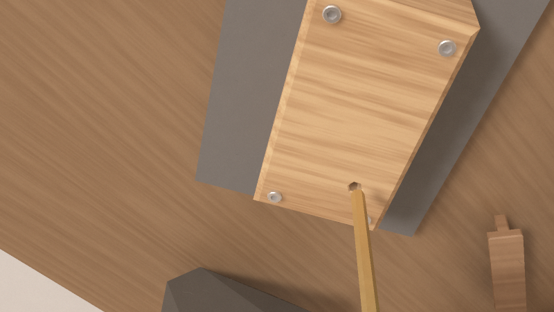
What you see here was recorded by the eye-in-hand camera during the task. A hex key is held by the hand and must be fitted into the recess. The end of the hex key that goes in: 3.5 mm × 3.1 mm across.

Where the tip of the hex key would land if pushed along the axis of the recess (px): (358, 175)

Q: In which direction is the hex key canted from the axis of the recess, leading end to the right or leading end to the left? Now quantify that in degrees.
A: 5.5° left

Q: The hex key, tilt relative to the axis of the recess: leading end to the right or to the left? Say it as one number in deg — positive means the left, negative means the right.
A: 5.5
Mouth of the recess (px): (355, 188)
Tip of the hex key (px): (357, 193)
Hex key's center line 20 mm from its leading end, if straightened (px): (355, 254)

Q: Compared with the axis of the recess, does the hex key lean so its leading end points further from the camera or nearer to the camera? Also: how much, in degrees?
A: 3.9° further

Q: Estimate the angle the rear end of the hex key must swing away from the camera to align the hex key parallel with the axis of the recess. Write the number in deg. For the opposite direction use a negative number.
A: 3.9
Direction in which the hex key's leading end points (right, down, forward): [0.00, -0.57, 0.82]

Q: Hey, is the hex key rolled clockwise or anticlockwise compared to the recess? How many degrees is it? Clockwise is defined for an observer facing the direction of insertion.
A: 15.3° anticlockwise

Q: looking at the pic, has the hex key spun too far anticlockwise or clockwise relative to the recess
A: anticlockwise
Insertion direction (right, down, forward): [0.09, -0.62, 0.78]
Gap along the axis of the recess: 7 mm

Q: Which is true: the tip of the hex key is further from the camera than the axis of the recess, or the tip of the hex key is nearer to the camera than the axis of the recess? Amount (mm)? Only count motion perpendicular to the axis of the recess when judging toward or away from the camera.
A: 5 mm nearer

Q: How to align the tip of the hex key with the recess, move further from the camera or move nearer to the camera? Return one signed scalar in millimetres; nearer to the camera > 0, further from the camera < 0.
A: -5
